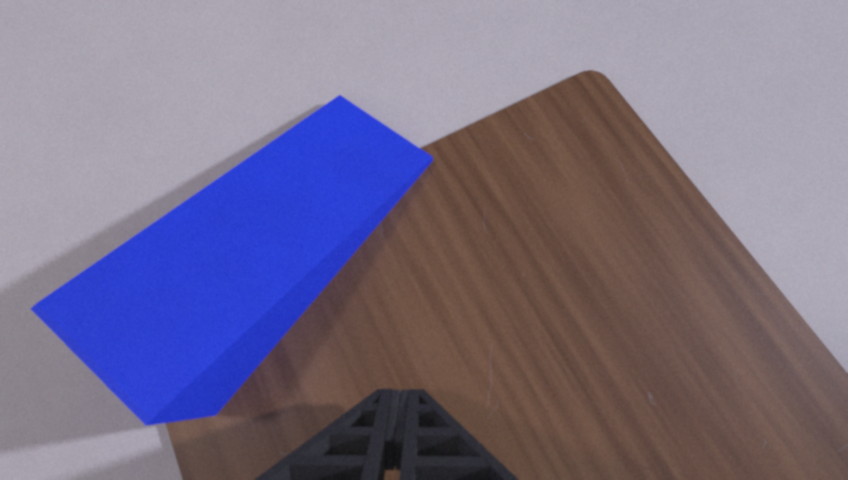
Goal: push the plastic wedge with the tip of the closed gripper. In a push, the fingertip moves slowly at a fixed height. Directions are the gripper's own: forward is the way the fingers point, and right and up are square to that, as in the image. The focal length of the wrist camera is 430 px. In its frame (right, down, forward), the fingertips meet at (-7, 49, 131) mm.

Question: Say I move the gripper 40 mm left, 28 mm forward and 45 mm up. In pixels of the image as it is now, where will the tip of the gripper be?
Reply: (289, 237)

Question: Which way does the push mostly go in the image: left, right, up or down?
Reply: up

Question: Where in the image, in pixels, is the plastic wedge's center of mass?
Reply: (240, 264)

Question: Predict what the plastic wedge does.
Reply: It slides, and turns counterclockwise by about 15° (seen from above).
